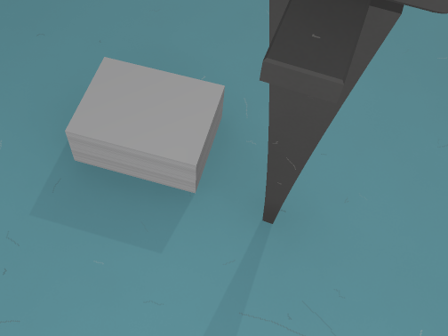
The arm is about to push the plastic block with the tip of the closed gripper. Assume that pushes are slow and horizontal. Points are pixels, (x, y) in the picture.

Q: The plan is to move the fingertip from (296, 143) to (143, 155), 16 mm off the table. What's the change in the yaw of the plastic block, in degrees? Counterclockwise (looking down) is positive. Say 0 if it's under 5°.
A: -27
